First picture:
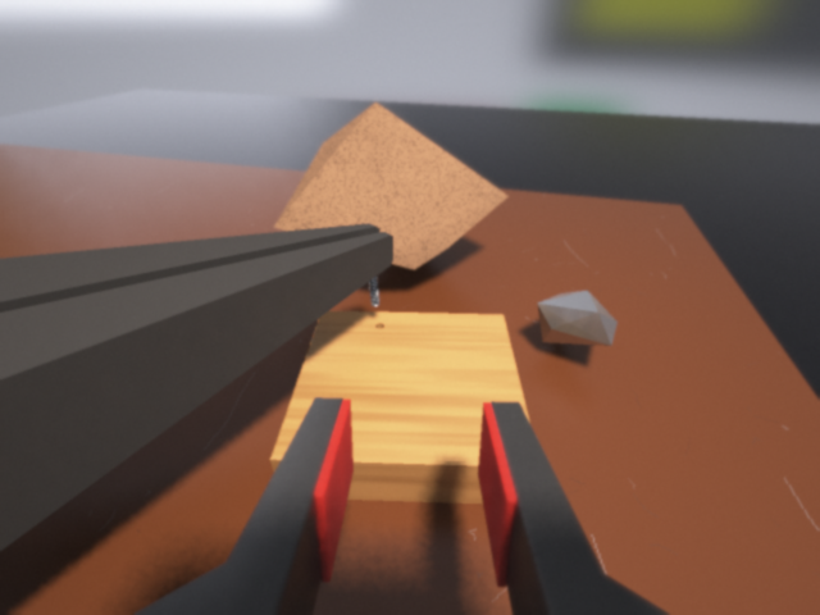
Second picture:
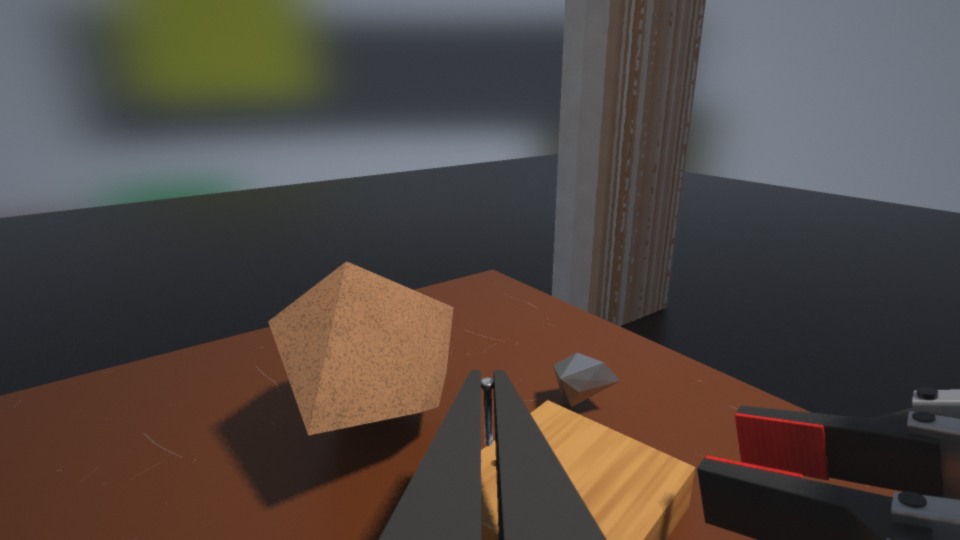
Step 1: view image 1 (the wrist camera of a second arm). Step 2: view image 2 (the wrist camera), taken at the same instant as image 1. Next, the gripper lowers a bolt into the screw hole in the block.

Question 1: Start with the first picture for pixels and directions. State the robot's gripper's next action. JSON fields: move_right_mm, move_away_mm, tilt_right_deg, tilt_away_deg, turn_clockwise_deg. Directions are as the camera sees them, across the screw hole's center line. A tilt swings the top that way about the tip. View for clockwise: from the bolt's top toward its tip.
{"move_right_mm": 1.2, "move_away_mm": -2.1, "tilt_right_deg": 2, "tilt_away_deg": 0, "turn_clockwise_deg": 0}
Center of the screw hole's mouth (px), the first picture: (379, 325)
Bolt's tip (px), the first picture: (375, 304)
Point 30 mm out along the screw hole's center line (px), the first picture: (376, 254)
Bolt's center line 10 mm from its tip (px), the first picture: (373, 281)
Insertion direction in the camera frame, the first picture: [0.00, 0.82, 0.57]
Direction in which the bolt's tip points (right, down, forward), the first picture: [0.03, 0.82, 0.57]
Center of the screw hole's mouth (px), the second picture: (495, 463)
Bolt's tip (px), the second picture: (488, 443)
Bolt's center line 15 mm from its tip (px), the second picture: (487, 409)
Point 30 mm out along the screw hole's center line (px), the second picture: (495, 392)
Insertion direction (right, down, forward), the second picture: [0.00, 0.94, 0.34]
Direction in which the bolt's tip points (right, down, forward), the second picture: [0.02, 0.93, 0.37]
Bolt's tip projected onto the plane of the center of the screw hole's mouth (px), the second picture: (488, 462)
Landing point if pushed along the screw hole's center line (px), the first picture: (376, 322)

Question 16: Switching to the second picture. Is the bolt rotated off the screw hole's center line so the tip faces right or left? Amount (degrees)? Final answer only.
1 degree right
